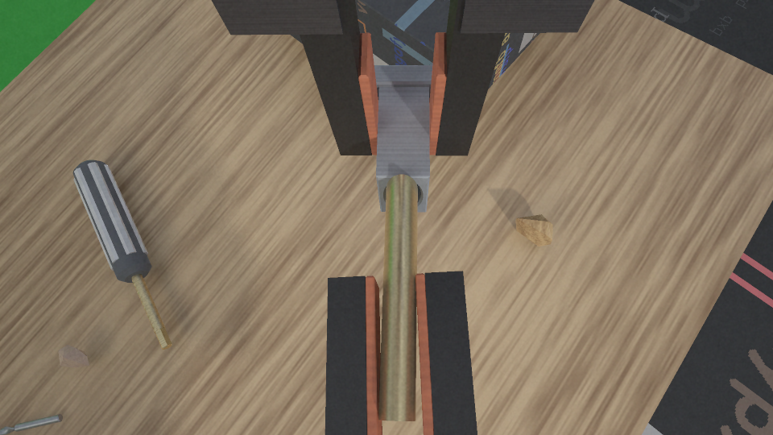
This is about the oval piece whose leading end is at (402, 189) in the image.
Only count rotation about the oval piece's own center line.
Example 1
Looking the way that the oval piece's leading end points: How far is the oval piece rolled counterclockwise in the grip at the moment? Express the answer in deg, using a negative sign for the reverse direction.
-3
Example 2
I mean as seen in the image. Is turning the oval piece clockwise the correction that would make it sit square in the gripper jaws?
no
